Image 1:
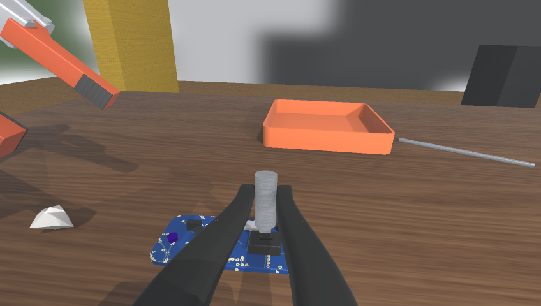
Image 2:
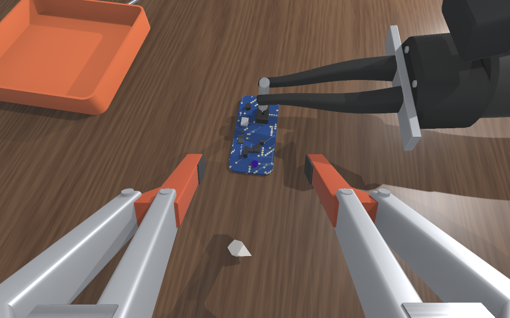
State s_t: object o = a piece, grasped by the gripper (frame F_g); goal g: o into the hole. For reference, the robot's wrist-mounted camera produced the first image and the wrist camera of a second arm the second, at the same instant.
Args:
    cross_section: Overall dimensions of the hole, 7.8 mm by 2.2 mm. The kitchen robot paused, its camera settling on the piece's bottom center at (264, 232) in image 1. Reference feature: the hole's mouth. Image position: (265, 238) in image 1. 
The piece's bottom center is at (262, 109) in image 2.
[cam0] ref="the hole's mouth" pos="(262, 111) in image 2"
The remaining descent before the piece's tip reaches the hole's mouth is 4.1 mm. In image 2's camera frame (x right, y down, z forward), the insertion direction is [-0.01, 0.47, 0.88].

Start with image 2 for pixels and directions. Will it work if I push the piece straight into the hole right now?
Yes. It's lined up and straight, so slide it straight in.
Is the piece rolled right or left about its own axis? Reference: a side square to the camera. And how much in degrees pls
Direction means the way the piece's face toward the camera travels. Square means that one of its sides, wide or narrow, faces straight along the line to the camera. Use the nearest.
Unclear from this view: probably between 30 degrees left and 12 degrees right. A closer look or another angle would help.
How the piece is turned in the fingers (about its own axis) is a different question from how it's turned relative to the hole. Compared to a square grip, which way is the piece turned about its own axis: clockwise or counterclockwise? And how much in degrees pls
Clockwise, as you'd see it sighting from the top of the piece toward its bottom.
2 degrees clockwise
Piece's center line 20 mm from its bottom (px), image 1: (265, 201)
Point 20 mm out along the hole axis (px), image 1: (266, 208)
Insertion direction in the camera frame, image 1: [-0.02, 0.92, 0.40]
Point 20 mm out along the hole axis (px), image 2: (263, 98)
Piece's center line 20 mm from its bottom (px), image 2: (263, 95)
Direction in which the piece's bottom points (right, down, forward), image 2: [-0.01, 0.47, 0.88]
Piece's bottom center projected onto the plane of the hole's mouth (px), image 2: (262, 112)
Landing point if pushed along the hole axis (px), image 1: (264, 237)
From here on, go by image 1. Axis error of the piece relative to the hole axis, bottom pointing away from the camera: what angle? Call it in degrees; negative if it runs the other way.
0
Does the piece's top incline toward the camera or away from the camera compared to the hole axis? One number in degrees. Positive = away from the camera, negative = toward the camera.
0
